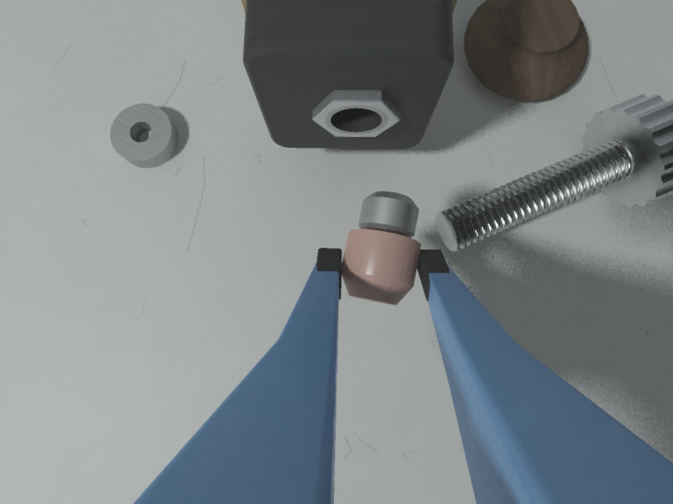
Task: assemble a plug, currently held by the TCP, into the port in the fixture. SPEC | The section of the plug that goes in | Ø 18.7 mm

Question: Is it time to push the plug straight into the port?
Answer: No. Swing the plug's back end 11° right and 2° to the near side, pivoting on its leading end. Move the plug 0.0127 m left and 0.0117 m to the far side. Then slide it straight in.

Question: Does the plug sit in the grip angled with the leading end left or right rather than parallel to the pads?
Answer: right

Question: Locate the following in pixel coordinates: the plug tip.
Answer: [392, 197]

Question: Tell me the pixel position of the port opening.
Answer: [356, 120]

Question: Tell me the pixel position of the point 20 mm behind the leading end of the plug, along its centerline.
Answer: [381, 256]

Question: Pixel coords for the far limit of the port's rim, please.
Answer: [357, 132]

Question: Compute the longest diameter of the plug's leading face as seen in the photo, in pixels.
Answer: 39

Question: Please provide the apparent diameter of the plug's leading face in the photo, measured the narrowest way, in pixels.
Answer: 10

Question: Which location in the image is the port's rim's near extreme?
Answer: [355, 108]

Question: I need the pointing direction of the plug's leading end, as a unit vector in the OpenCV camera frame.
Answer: [0.20, -0.97, 0.12]

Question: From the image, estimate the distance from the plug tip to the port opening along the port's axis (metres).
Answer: 0.0335

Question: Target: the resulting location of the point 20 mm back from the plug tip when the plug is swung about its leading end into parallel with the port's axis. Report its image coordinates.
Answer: [392, 257]

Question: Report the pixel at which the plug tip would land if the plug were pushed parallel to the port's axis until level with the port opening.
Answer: [391, 104]

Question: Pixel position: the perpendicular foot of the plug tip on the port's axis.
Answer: [355, 207]
